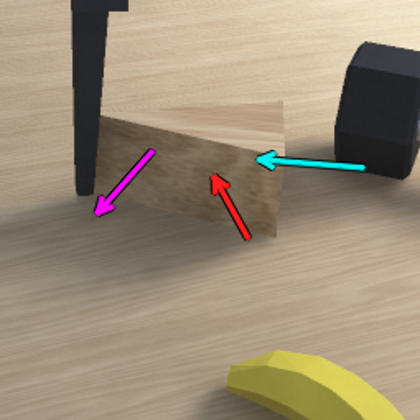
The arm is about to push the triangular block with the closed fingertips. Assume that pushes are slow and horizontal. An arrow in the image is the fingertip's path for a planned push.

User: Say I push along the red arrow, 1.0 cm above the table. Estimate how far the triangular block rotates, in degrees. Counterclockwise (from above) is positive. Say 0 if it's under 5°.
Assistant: 30
